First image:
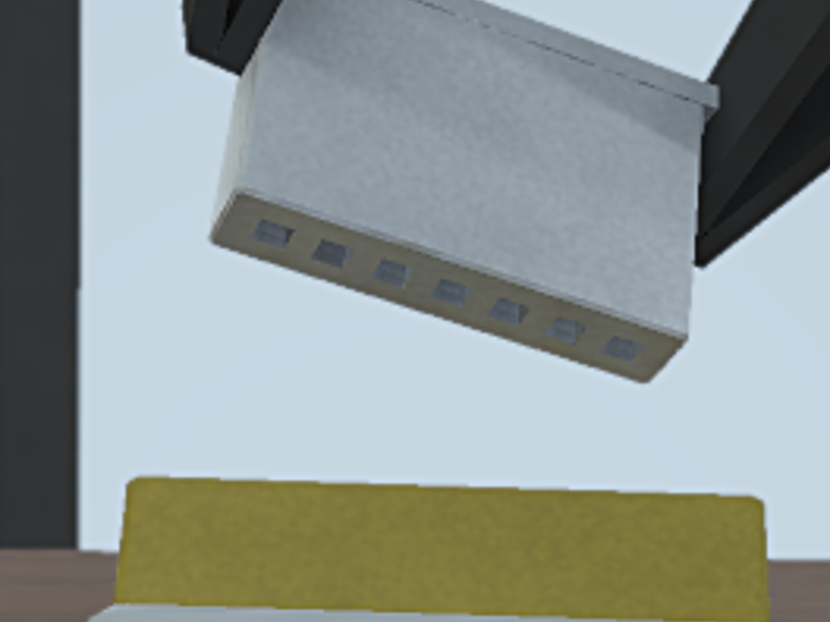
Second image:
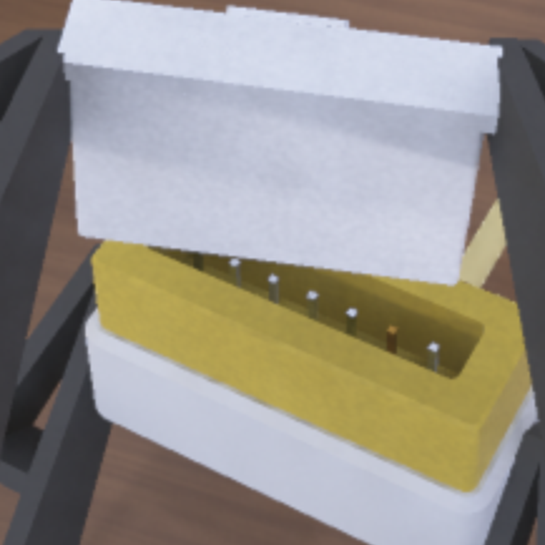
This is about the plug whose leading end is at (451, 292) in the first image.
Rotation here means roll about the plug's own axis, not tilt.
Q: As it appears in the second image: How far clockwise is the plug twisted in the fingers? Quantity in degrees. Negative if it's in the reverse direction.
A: 7
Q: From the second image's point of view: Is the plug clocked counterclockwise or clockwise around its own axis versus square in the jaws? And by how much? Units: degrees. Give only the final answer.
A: clockwise, 7°
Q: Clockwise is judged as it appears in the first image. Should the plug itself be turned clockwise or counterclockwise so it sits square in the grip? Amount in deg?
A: clockwise, 7°
